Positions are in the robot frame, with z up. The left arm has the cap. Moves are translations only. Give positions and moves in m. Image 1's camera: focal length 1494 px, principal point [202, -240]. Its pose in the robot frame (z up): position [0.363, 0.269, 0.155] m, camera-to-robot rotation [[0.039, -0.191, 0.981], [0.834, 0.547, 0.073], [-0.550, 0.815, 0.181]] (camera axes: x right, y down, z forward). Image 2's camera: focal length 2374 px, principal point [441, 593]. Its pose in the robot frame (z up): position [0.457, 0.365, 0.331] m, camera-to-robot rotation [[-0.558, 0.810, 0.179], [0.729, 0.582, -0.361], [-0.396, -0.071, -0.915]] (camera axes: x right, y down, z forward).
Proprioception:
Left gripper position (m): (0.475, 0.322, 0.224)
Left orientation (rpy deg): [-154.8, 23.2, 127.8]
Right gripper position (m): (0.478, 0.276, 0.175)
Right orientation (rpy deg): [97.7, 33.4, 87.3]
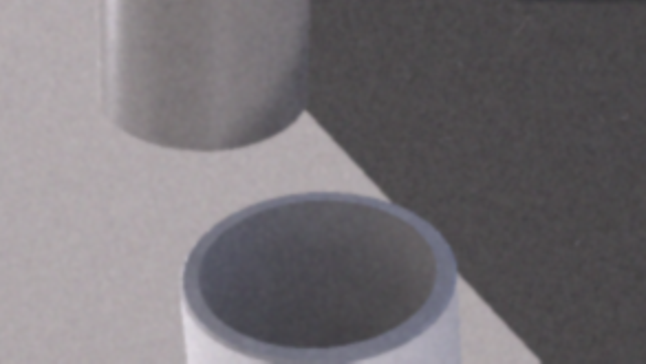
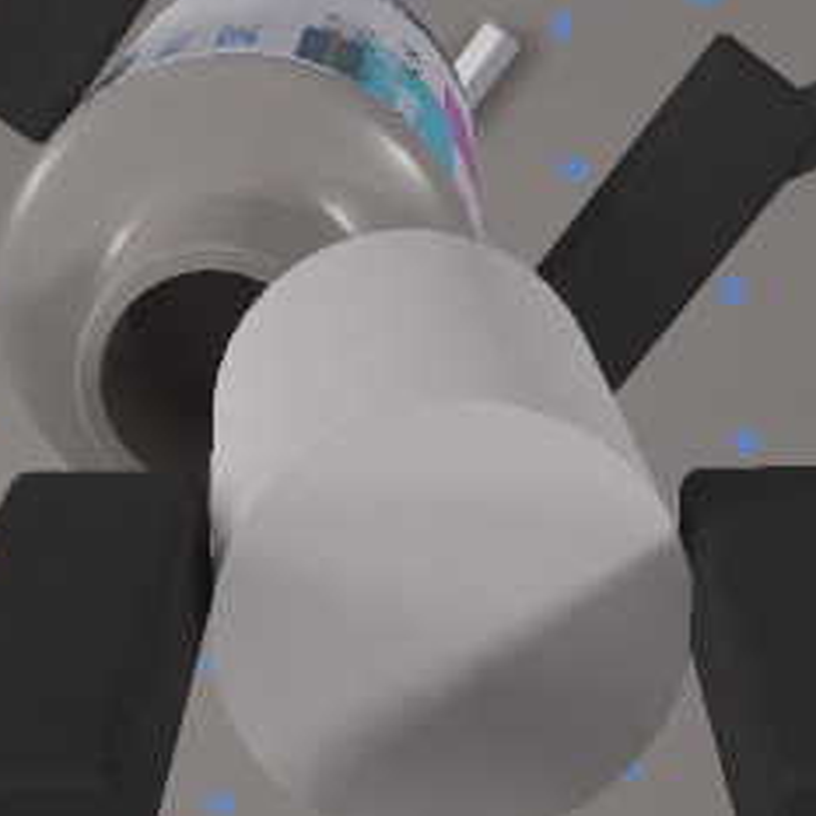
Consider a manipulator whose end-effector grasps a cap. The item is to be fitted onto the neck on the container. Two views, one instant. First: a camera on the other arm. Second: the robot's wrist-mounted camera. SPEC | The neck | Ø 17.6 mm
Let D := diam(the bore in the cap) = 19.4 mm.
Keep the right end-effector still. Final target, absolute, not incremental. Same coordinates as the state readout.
(0.478, 0.276, 0.175)
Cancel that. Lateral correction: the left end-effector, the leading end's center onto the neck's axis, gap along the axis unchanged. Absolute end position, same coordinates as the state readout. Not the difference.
(0.483, 0.314, 0.228)
